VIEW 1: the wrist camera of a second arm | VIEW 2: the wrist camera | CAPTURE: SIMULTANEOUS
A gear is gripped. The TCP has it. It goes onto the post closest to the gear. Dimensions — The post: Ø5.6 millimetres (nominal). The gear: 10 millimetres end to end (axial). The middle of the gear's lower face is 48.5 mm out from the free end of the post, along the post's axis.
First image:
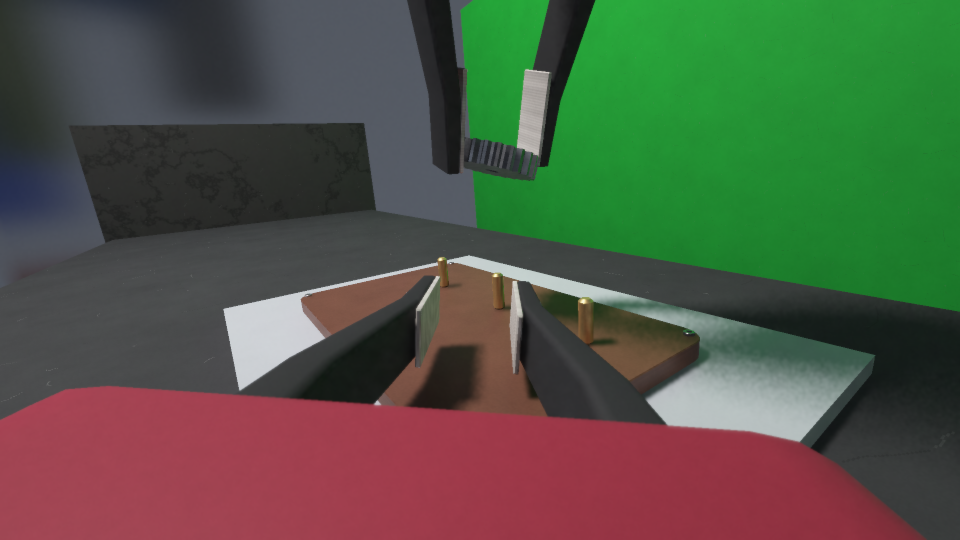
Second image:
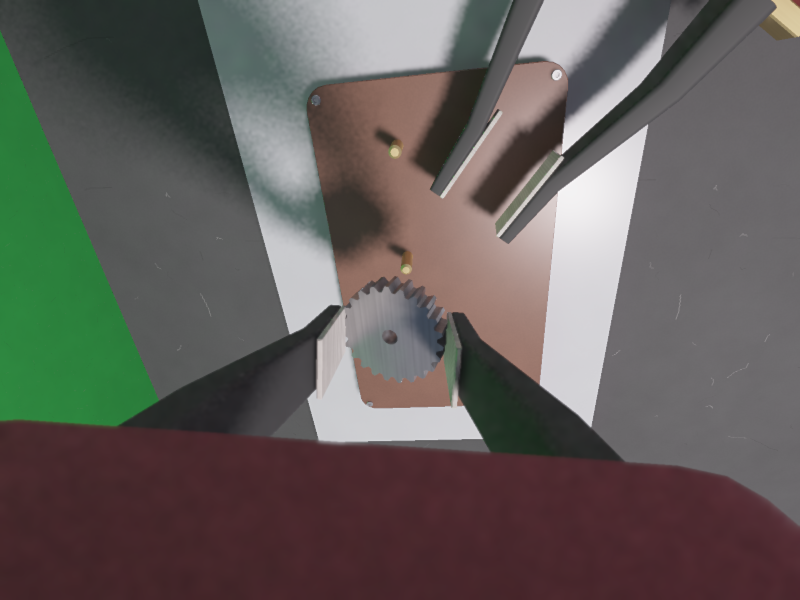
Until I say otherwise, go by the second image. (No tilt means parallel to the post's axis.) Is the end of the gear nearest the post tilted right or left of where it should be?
right

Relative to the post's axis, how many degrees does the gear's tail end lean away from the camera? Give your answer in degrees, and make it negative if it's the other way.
-1

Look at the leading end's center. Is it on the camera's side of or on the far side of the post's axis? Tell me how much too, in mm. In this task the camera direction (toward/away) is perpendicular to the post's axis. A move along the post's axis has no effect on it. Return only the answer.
far side, 0.1 mm
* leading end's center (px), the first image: (491, 170)
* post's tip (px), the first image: (497, 273)
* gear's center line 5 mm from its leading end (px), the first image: (494, 159)
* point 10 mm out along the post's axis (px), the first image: (495, 253)
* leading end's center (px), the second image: (399, 324)
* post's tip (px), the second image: (406, 270)
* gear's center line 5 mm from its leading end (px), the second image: (394, 330)
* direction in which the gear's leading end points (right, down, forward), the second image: [0.35, -0.42, 0.84]
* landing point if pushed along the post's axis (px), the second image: (404, 270)
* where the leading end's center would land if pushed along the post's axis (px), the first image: (498, 273)

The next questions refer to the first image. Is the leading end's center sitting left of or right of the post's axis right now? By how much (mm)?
right, 0.5 mm
